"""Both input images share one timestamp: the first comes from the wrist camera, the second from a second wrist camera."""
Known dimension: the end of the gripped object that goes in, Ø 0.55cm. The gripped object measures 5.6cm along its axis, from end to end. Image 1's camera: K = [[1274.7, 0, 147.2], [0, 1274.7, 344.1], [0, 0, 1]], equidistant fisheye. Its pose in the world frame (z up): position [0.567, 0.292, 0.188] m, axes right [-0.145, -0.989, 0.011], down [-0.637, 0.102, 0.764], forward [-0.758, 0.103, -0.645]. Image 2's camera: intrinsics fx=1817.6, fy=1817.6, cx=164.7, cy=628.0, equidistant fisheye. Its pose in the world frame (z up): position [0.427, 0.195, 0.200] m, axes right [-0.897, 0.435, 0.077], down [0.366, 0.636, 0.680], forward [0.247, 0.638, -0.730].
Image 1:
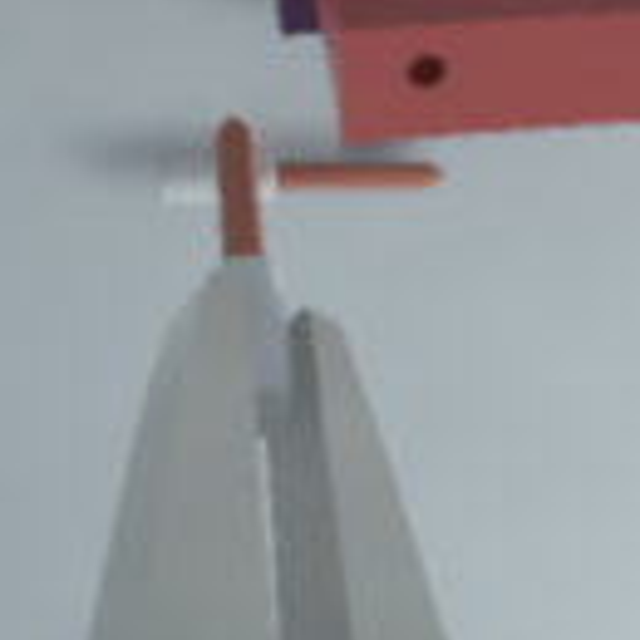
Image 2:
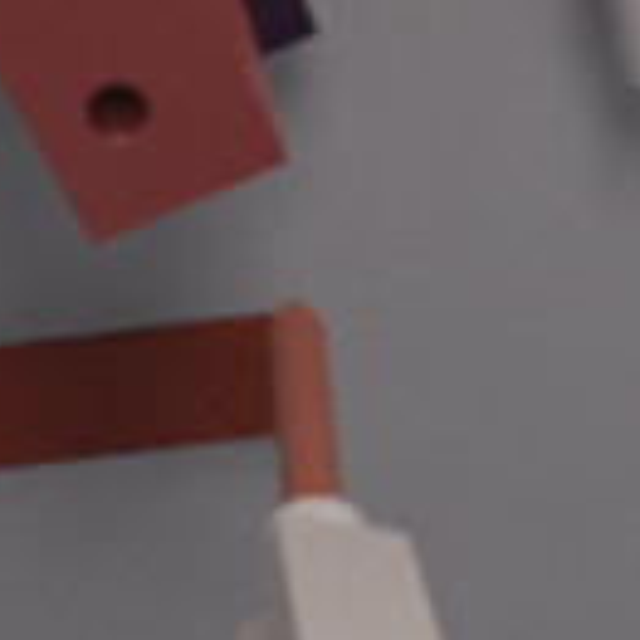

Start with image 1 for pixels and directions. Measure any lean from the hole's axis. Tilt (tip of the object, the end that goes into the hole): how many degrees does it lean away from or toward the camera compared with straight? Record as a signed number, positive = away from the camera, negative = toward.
5°

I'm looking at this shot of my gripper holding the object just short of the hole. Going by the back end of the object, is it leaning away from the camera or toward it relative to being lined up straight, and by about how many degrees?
Toward the camera, 5°

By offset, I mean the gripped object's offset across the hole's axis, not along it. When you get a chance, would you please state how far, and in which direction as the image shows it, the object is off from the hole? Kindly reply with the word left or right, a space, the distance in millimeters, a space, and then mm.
left 28.6 mm

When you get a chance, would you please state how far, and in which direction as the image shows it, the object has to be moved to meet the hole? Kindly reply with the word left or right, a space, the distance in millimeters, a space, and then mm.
right 28.6 mm

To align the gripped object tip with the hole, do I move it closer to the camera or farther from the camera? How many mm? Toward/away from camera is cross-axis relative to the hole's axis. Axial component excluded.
3.1 mm closer
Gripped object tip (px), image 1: [232, 124]
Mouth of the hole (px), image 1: [426, 72]
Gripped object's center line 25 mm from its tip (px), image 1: [241, 236]
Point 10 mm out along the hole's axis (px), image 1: [438, 117]
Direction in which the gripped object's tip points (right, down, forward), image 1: [0.00, -0.71, 0.71]
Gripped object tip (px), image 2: [294, 311]
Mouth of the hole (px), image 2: [117, 112]
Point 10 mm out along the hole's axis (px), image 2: [124, 162]
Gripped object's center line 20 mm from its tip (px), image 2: [306, 435]
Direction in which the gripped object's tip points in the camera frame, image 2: [0.00, -0.71, 0.71]
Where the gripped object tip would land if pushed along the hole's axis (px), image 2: [293, 309]
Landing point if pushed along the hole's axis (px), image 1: [231, 123]
